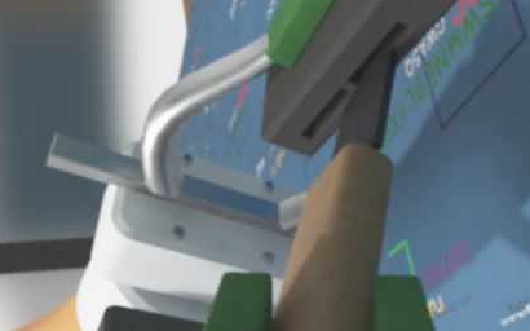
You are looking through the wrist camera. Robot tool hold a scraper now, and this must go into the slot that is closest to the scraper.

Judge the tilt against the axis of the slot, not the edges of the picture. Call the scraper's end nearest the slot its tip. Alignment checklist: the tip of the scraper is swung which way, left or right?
right
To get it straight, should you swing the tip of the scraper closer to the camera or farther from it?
closer
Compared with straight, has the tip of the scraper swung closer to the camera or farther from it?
farther
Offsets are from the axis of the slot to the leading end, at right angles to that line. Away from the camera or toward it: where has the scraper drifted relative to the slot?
Away from it
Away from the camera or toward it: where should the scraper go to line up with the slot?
Toward it
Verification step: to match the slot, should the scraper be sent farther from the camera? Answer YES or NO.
NO
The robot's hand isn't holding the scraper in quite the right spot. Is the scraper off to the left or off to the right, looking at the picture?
It's off to the left.
